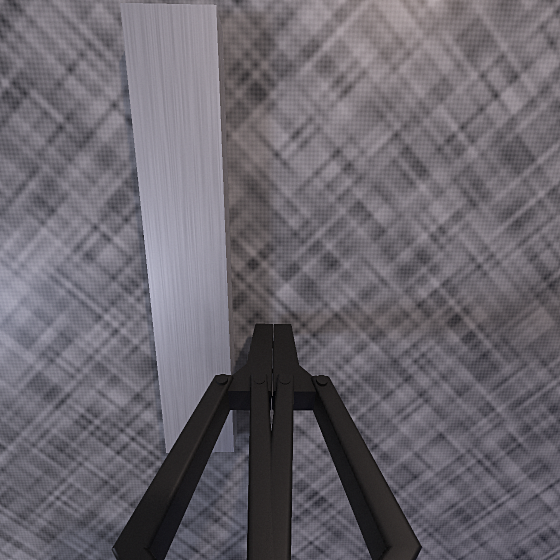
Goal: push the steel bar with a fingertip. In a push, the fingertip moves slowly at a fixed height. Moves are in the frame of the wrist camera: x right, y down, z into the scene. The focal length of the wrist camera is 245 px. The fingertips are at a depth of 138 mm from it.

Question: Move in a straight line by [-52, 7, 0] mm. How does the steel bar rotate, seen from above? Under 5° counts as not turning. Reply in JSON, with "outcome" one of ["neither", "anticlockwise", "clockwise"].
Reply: {"outcome": "clockwise"}

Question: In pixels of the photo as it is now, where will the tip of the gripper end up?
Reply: [181, 345]

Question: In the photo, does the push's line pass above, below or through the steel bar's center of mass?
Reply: Below it
